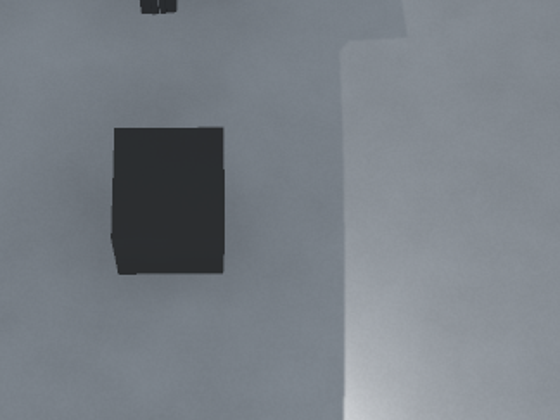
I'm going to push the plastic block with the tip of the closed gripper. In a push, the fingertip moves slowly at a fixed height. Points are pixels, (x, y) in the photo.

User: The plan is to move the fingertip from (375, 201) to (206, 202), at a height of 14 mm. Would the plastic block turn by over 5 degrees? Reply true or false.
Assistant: false
